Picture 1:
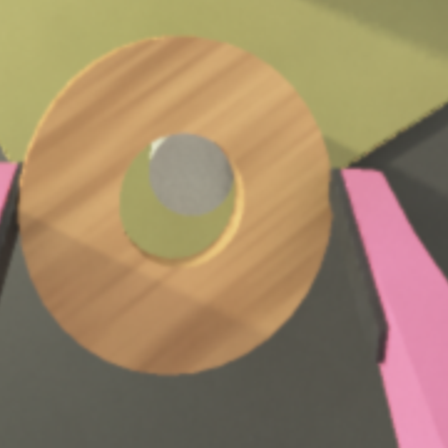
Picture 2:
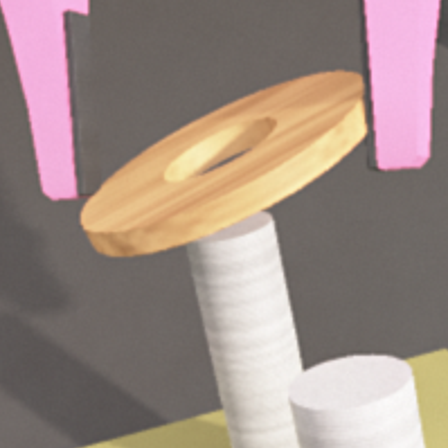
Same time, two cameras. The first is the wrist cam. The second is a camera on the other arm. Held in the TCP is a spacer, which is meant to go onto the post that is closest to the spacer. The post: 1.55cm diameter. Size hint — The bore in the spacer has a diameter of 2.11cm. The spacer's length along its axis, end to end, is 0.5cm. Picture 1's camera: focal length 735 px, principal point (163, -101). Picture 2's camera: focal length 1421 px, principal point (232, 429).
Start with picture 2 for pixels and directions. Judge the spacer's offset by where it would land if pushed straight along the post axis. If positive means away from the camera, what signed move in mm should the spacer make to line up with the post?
+1 mm
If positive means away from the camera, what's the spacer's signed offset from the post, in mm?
-1 mm
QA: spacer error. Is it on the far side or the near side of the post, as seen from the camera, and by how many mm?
Near side, 1 mm
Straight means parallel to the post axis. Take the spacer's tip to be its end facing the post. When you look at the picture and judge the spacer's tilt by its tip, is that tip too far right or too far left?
The tip is too far right.
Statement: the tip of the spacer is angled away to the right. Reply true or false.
true
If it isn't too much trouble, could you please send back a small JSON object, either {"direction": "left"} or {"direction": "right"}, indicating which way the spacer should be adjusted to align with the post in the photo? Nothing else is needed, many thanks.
{"direction": "left"}
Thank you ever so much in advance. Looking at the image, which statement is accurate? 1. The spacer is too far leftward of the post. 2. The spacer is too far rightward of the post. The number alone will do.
2
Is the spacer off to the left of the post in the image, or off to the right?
It's off to the right.
